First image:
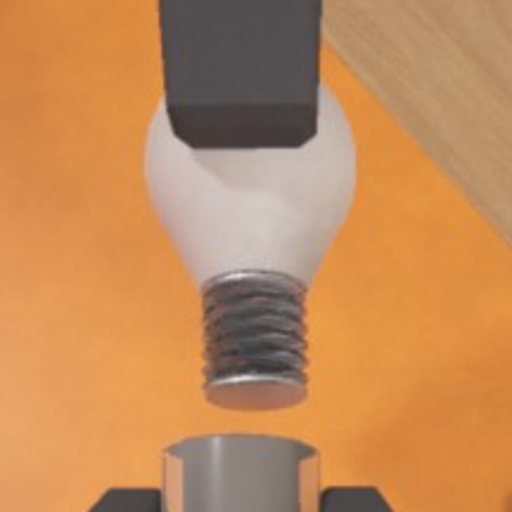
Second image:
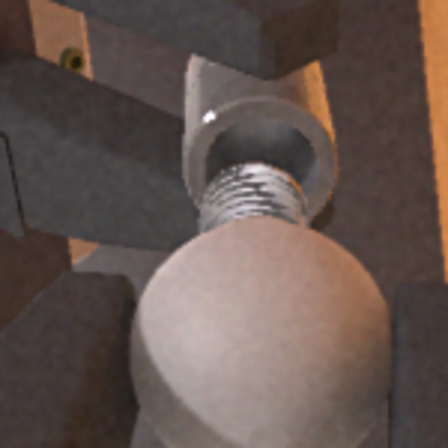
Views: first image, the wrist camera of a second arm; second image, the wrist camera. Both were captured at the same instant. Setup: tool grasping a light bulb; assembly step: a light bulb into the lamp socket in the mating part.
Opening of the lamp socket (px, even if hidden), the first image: [241, 451]
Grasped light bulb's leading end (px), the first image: [256, 398]
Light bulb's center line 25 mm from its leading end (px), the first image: [251, 181]
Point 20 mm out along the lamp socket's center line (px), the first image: [242, 277]
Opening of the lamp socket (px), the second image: [261, 171]
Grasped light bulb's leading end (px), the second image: [253, 210]
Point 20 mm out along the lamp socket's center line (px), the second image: [269, 269]
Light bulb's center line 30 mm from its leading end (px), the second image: [264, 379]
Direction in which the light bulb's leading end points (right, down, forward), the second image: [-0.08, -0.63, 0.77]
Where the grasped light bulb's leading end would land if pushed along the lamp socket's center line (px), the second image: [252, 184]
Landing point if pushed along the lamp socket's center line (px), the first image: [256, 449]
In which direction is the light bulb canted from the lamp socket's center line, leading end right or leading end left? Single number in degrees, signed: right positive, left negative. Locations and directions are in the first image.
1
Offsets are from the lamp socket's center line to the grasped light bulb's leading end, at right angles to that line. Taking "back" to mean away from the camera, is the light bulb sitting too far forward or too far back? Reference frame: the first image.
too far forward
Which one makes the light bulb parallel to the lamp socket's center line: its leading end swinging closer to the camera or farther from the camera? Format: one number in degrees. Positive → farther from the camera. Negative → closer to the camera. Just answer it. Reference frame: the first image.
0
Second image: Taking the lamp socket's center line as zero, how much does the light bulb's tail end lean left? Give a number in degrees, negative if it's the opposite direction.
0
